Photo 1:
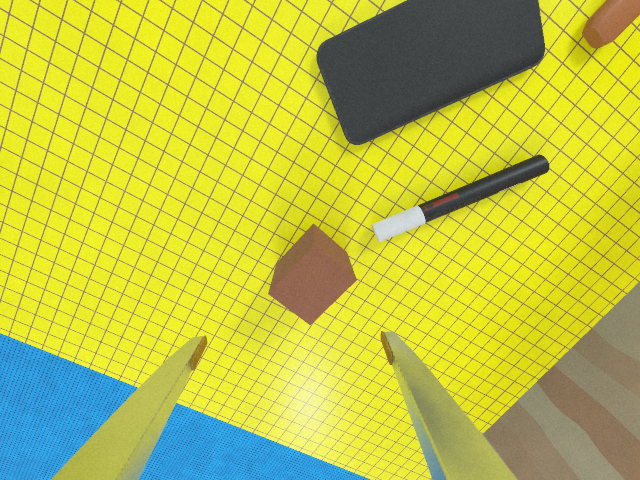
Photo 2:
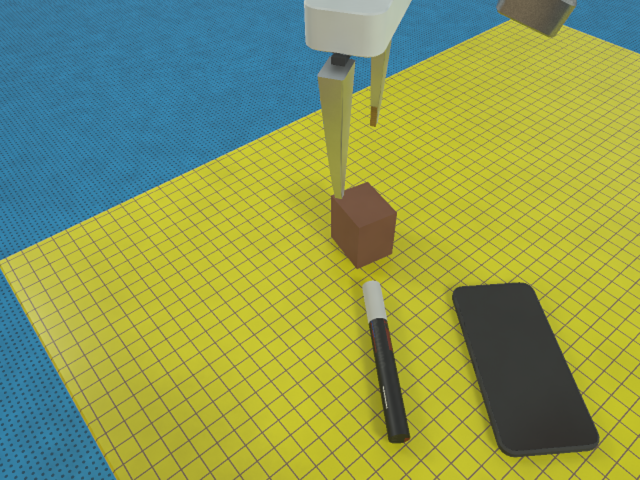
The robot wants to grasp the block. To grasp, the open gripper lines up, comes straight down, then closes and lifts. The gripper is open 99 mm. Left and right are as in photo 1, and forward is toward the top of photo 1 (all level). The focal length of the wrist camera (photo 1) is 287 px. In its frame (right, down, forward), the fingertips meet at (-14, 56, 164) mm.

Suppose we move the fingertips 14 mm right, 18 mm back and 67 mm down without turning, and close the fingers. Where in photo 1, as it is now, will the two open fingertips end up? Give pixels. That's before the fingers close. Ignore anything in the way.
(255, 305) and (376, 302)

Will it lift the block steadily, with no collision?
No.

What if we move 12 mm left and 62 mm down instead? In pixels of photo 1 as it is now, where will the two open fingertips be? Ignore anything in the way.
(219, 287) and (346, 285)

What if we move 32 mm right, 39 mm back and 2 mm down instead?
(269, 389) and (426, 384)

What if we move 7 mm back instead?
(208, 350) and (379, 345)

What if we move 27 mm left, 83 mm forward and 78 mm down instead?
(192, 176) and (327, 175)

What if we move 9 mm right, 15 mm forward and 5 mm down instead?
(223, 311) and (396, 307)

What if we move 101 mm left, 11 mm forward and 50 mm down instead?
(84, 284) and (225, 281)

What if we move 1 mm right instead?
(209, 339) and (382, 335)
